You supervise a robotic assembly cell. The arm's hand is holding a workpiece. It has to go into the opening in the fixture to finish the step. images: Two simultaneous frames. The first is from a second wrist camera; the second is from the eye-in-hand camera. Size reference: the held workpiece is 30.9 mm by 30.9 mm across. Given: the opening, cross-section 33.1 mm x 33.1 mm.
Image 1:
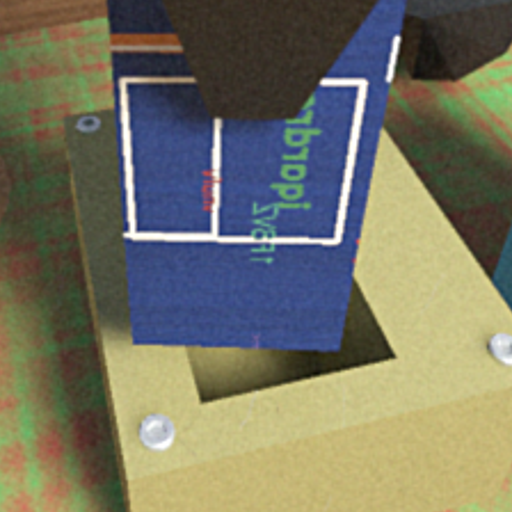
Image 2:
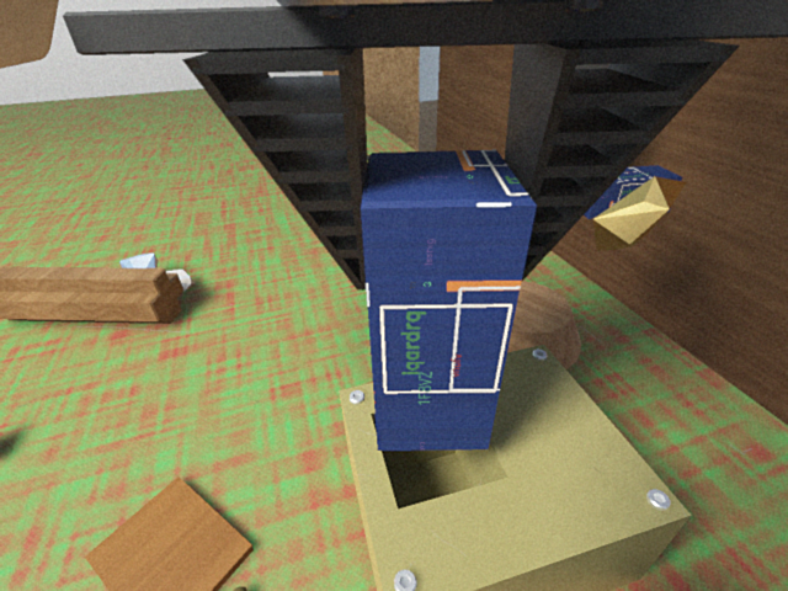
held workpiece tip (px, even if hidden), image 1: x=231, y=268
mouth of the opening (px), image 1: x=267, y=295
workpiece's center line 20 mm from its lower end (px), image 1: x=235, y=183
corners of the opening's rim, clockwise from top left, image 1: x=155, y=241, x=319, y=209, x=397, y=358, x=200, y=404
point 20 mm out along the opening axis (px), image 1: x=273, y=217
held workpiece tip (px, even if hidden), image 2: x=428, y=407
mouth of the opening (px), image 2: x=434, y=443
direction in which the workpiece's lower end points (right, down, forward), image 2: [0.02, 0.82, 0.58]
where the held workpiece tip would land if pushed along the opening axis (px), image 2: x=427, y=425
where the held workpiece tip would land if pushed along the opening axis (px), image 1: x=230, y=301

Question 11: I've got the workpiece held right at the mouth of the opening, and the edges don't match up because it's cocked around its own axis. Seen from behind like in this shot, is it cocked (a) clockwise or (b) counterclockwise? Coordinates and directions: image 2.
a

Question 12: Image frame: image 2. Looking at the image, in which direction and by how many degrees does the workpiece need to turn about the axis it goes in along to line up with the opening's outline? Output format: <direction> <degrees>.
counterclockwise 15

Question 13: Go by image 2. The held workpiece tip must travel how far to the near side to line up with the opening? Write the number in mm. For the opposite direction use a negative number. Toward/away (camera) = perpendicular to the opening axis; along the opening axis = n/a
6.3

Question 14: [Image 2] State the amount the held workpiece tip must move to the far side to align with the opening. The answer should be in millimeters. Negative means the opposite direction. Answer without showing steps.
-6.3

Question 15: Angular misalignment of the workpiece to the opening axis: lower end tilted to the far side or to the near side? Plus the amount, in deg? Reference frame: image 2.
0°

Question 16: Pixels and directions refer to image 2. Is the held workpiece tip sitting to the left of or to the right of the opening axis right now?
left

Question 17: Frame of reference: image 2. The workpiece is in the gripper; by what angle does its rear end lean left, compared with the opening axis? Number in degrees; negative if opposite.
-1

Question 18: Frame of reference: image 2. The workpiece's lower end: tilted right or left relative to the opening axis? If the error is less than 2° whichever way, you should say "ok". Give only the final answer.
ok
